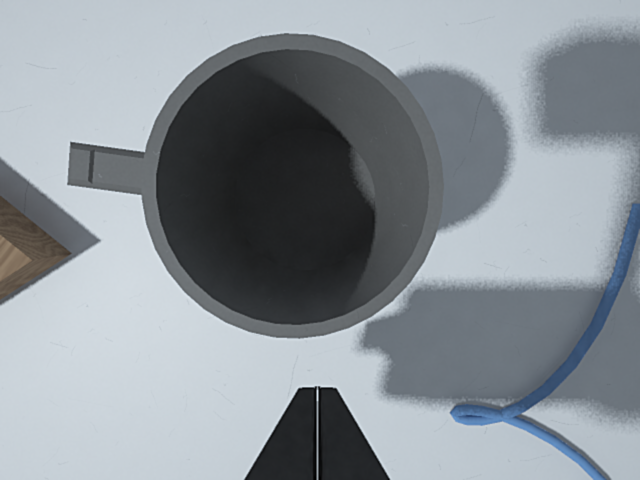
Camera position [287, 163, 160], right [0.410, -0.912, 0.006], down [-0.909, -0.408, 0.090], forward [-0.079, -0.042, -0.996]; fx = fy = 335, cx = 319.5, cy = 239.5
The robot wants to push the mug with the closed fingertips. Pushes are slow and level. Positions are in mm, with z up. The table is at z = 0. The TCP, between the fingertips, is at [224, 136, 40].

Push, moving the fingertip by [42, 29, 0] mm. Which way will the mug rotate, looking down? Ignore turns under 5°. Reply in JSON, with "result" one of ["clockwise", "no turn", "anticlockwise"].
{"result": "no turn"}
